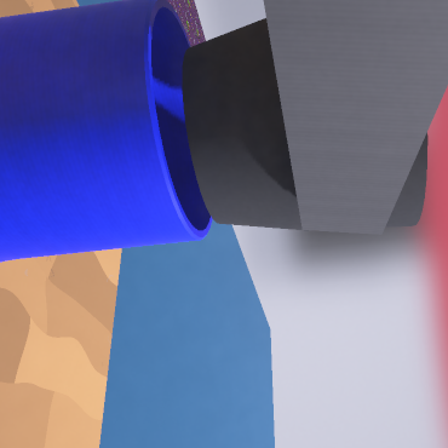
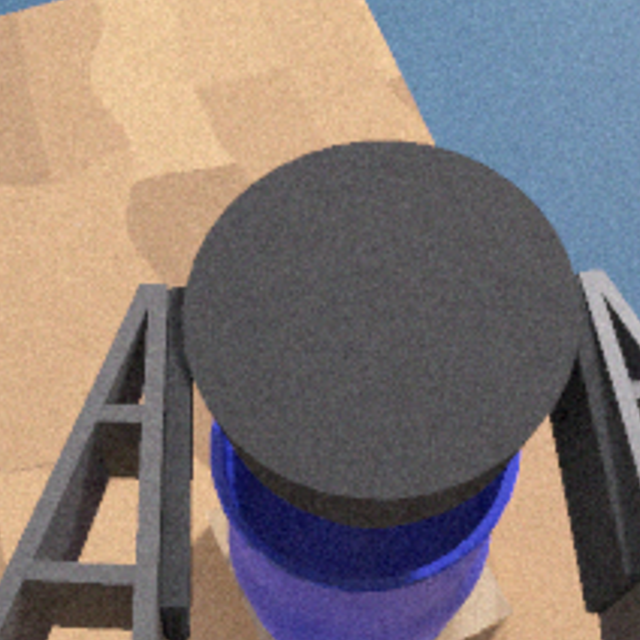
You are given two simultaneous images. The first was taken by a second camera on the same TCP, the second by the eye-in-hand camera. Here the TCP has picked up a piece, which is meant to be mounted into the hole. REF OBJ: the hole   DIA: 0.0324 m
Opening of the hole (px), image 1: (188, 125)
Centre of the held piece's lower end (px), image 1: (207, 139)
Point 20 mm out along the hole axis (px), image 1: (317, 110)
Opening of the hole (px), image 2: (365, 440)
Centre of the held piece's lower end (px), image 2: (375, 415)
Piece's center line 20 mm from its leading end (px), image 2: (379, 349)
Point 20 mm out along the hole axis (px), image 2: (369, 378)
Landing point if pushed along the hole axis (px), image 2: (374, 423)
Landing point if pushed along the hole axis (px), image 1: (190, 141)
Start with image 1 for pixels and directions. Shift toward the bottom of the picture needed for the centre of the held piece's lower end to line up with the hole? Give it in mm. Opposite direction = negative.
-2
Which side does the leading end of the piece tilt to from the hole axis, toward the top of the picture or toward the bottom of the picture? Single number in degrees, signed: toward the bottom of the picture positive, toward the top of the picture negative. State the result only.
1
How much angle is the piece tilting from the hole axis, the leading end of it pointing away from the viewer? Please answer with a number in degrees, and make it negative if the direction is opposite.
0
